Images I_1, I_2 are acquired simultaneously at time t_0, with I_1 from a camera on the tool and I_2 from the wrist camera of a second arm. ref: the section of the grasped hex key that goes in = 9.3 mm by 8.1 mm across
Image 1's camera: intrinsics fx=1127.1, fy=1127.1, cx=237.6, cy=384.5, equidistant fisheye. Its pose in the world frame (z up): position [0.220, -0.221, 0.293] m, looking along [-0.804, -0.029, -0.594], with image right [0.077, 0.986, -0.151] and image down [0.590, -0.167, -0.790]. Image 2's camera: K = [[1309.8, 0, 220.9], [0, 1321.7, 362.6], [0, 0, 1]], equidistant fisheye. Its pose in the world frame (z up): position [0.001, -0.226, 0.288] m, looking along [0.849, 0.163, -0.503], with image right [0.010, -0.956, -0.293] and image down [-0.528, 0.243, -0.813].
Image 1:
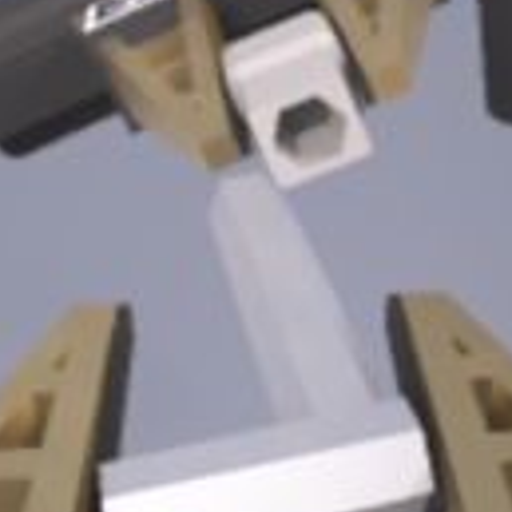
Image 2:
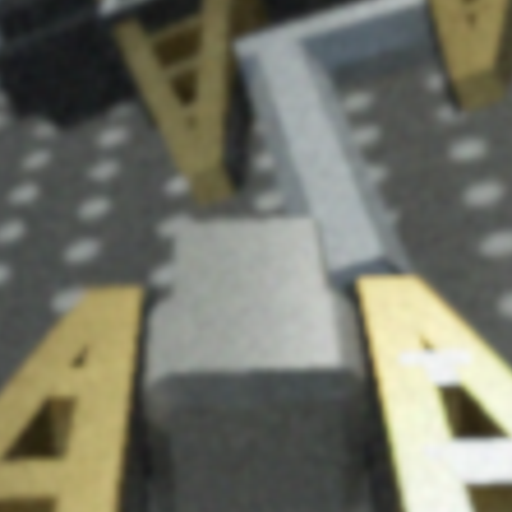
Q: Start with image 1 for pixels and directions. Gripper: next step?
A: Tilt the grasped hex key's back end 5 deg left, pivoting on its tip. Twist it 14 deg counterclockwise, as seen from its back end. Move the grasped hex key 9.5 mm right and 6.0 mm towards the camera. Then slide it straight in.
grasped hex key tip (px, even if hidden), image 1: [246, 206]
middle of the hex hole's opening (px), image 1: [310, 132]
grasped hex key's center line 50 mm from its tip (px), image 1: [344, 438]
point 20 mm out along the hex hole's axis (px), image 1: [335, 202]
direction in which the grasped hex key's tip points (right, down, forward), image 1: [-0.15, -0.51, 0.85]
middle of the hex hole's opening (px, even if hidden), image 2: [250, 277]
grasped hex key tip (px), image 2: [368, 303]
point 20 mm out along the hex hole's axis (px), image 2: [245, 171]
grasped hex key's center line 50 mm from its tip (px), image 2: [287, 80]
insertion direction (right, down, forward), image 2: [0.00, 0.57, -0.82]
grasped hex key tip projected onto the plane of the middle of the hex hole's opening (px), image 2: [370, 317]
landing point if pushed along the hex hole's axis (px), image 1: [244, 197]
